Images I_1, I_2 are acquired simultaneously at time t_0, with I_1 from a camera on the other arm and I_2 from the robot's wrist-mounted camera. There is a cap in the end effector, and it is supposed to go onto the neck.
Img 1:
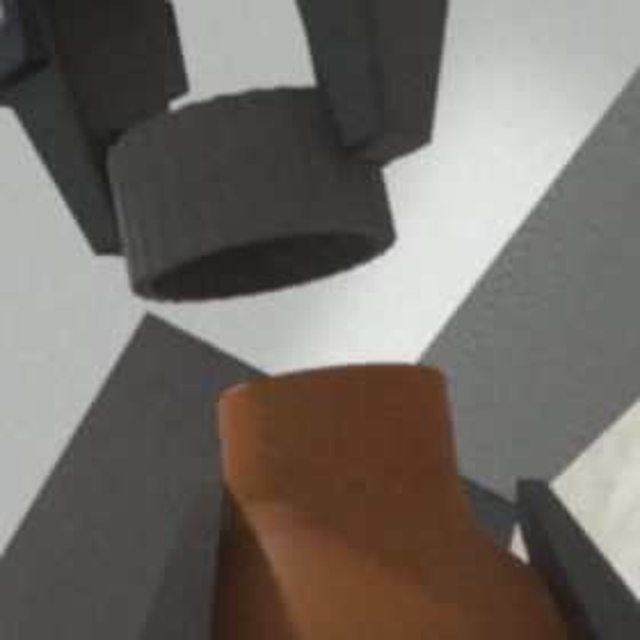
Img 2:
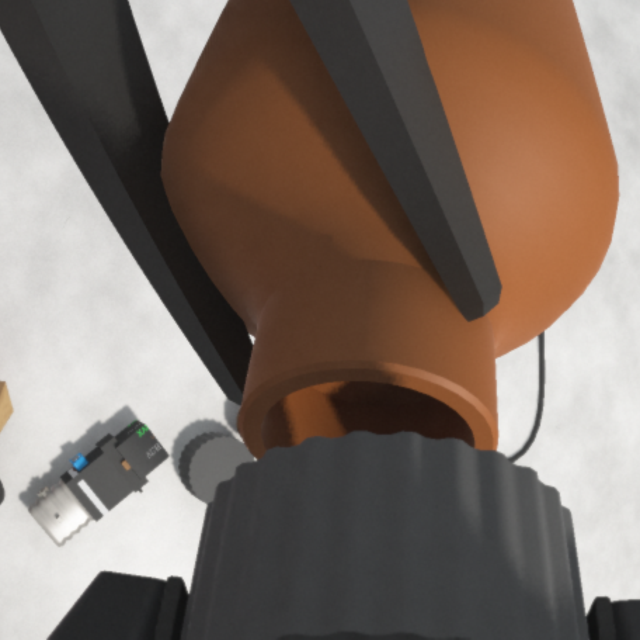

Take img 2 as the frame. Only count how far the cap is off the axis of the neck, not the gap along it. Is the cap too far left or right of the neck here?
right
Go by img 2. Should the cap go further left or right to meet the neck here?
left
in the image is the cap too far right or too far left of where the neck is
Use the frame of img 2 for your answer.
too far right
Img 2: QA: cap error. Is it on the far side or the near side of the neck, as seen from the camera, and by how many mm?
Near side, 8.0 mm
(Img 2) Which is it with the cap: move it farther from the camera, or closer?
Move it farther from the camera, 8.0 mm.
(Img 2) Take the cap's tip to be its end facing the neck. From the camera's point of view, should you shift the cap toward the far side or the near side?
The far side
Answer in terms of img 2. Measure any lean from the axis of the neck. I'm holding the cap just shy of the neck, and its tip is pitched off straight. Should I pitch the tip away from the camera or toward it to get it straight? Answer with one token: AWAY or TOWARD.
TOWARD
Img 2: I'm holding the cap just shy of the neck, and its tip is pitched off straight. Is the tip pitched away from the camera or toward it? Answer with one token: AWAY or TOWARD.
AWAY
